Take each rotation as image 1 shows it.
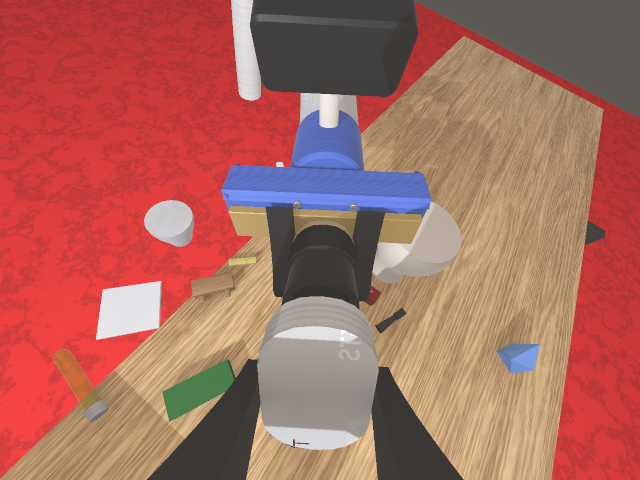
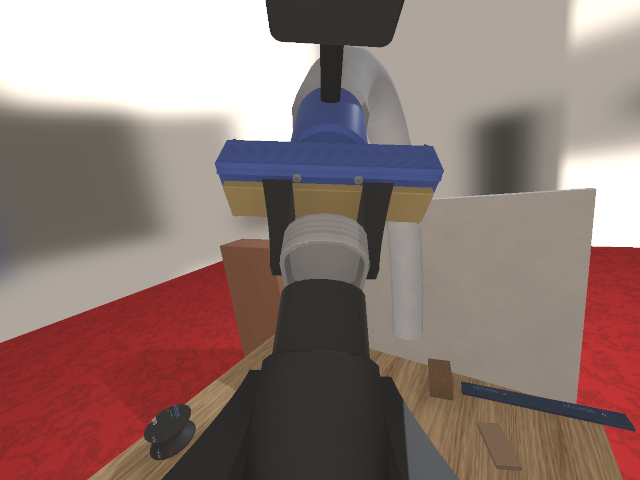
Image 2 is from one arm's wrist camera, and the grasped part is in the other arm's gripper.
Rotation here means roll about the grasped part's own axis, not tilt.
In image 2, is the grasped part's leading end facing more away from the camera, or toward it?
Toward
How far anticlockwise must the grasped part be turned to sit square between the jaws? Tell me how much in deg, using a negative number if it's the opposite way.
0
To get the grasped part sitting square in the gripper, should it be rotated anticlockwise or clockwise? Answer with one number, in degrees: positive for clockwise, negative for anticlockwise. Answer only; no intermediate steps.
0
